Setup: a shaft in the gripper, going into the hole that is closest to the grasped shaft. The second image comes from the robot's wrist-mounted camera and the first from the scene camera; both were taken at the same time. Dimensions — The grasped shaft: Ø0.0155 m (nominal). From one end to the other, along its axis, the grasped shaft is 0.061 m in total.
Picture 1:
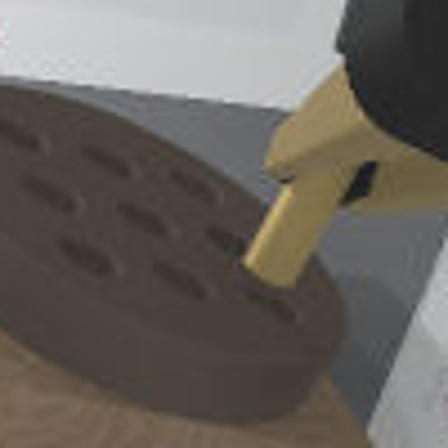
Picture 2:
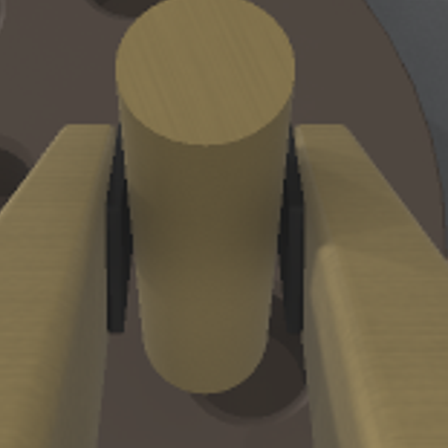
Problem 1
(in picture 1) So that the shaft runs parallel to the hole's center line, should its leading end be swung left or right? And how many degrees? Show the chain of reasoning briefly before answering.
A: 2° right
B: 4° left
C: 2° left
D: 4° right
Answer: Leading end at [268, 272]
30 mm back along its center line: [318, 181]
If it were straight, that would be at [320, 185]
The difference has a component of 3.5 px left
At about 3.67 px/mm, that's 3.5 / 3.67 = 1.0 mm
Its rear end leans asin(1.0 / 30) = 2° that way, so its leading end points right
=> C
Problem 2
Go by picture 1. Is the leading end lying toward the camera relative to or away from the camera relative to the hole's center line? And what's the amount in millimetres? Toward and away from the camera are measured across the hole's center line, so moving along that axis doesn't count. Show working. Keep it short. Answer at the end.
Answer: Picture 1: leading end at [268, 272], hole at [273, 301]
Picture 2: leading end at [205, 330], hole at [250, 349]
Let g be the gap along the axis, d the offset away from picture 1's camera, and s the offset to the right in picture 1
s ≈ -5.5 mm
In picture 1 it looks 6.3 mm out along the axis: 0.92 g + 0.38 d = 6.3
In picture 2 it looks 1.4 mm out along the axis: 0.26 g + 0.93 d - 0.24 s = 1.4
Solving: g = 7.7 mm, d = -2.1 mm
=> 2.1 mm toward
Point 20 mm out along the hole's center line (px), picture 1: [307, 245]
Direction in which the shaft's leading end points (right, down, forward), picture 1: [-0.51, 0.81, 0.29]
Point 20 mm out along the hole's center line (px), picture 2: [255, 301]
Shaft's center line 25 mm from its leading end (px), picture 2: [205, 244]
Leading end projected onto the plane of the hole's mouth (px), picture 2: [205, 347]
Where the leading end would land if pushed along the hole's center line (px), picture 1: [255, 294]
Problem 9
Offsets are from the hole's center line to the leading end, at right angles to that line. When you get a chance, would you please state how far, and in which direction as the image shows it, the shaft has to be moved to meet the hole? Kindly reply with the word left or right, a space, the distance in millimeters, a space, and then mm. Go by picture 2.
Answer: right 5.9 mm
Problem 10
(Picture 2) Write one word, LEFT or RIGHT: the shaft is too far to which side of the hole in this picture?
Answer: LEFT
